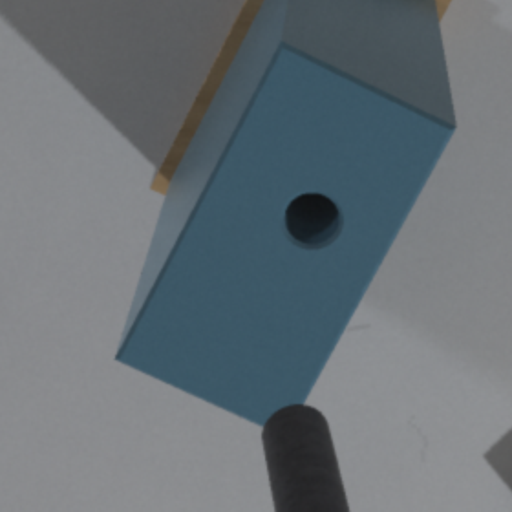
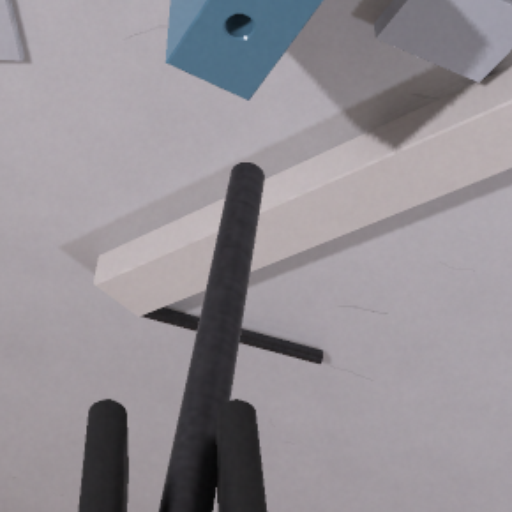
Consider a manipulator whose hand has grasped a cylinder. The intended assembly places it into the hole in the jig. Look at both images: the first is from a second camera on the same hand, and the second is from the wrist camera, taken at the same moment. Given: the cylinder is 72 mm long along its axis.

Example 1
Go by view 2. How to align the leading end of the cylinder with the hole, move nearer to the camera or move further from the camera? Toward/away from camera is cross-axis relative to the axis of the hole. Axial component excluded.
Further
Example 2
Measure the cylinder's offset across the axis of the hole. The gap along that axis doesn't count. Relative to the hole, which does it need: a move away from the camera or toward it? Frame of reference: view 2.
away
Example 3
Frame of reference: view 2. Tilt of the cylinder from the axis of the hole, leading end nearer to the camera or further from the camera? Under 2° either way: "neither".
Further
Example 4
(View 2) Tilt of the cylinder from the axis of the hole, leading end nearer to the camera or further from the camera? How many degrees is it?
Further, 6°
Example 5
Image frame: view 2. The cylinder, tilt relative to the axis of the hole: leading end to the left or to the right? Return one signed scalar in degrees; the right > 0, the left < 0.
8
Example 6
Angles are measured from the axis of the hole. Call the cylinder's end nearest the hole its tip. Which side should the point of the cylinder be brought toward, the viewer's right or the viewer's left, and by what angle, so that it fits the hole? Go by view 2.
The viewer's left, 8°
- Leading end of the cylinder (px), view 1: (295, 434)
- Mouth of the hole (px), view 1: (311, 220)
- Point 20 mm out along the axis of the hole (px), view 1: (305, 305)
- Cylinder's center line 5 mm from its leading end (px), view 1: (303, 472)
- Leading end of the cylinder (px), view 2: (247, 176)
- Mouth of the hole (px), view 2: (239, 26)
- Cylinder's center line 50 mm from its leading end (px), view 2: (187, 500)
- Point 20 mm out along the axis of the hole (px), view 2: (242, 92)
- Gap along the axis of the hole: 41.2 mm
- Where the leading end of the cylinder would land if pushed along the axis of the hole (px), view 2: (239, 23)
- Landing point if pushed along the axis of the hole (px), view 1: (311, 228)
